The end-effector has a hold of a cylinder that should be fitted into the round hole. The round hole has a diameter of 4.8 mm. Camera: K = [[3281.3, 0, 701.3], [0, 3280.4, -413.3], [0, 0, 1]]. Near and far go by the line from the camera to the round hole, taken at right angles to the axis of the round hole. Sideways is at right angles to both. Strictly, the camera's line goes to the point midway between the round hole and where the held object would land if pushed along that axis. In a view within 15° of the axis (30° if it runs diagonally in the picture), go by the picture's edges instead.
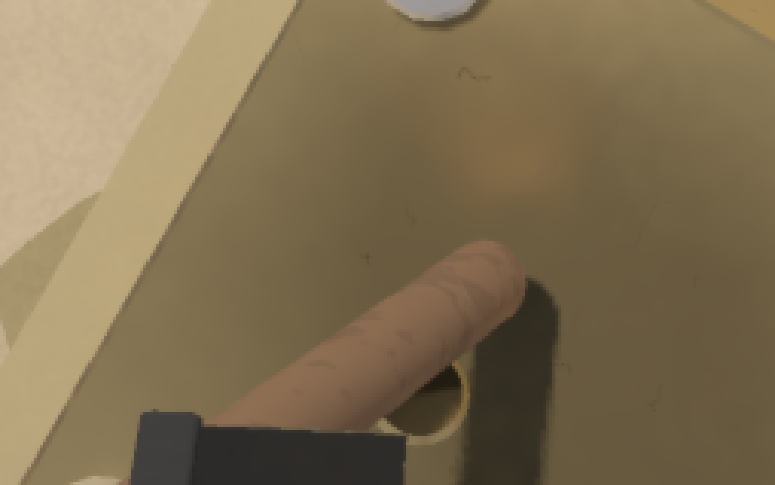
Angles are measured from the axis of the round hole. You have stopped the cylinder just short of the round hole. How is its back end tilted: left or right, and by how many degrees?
Left, 7.7°
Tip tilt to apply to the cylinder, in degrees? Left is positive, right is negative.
+7.7°
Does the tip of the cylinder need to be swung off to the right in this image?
No.
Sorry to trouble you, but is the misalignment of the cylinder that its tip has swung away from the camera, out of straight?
No
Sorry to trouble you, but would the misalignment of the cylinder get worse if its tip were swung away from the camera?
No
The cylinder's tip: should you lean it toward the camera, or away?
away
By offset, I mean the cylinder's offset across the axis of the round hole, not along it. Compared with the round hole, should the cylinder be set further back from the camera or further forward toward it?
Further back
